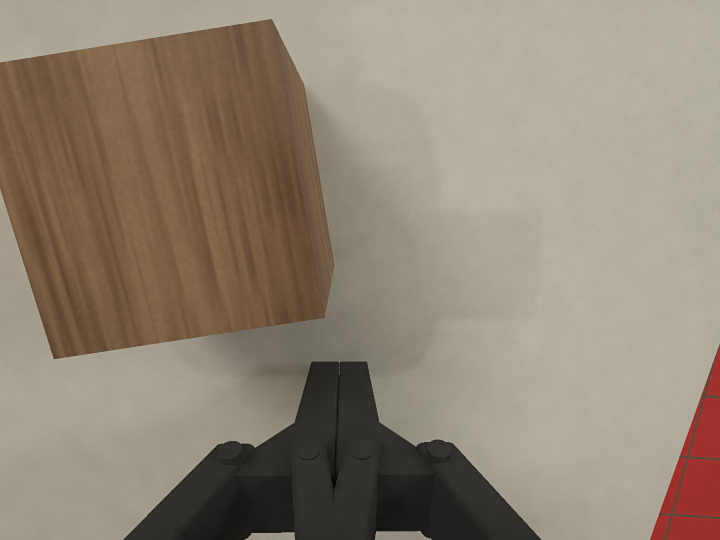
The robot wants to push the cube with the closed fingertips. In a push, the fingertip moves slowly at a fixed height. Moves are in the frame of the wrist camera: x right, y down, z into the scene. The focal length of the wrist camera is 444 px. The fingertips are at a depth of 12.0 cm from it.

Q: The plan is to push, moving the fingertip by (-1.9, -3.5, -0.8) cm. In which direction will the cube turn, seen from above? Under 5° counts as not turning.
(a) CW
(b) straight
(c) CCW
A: b

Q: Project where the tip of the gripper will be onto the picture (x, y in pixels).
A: (262, 255)

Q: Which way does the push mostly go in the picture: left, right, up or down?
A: up

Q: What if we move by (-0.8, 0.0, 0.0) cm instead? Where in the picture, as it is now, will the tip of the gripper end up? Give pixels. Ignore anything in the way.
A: (309, 386)

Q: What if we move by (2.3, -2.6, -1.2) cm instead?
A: (430, 293)
